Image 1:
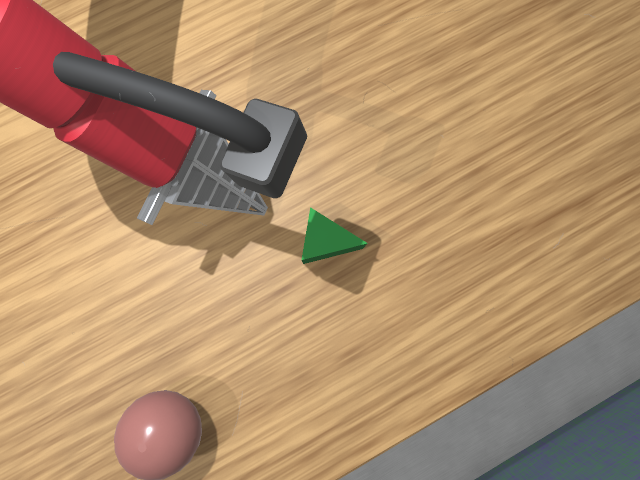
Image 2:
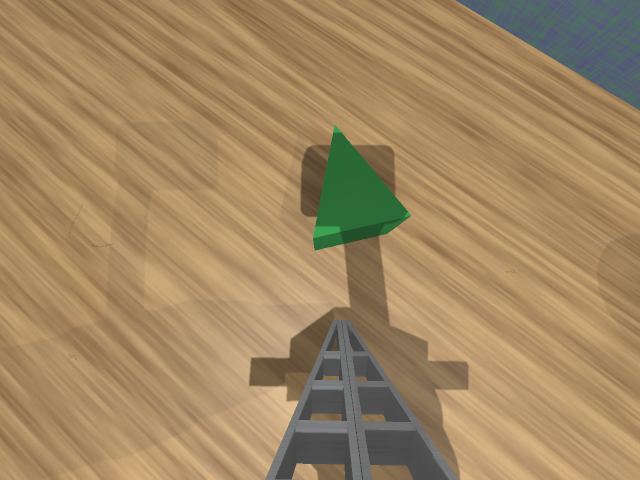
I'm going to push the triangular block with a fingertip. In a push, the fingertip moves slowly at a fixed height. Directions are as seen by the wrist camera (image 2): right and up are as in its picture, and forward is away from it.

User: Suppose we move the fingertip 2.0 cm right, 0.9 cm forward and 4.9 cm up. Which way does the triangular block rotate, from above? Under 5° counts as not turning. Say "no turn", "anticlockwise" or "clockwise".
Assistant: anticlockwise

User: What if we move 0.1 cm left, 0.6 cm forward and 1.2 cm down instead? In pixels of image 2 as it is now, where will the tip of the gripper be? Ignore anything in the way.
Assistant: (336, 346)
